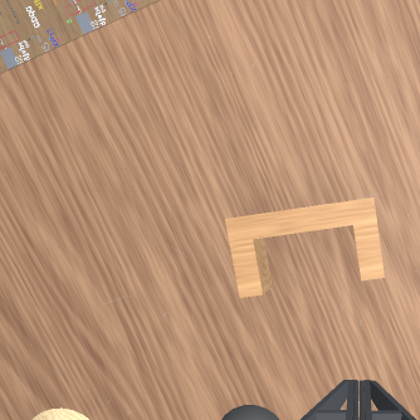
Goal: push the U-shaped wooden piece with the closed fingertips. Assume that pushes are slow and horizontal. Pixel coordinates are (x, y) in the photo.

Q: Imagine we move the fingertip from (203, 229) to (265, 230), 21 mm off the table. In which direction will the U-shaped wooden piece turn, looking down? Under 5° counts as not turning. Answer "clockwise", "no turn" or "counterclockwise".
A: no turn
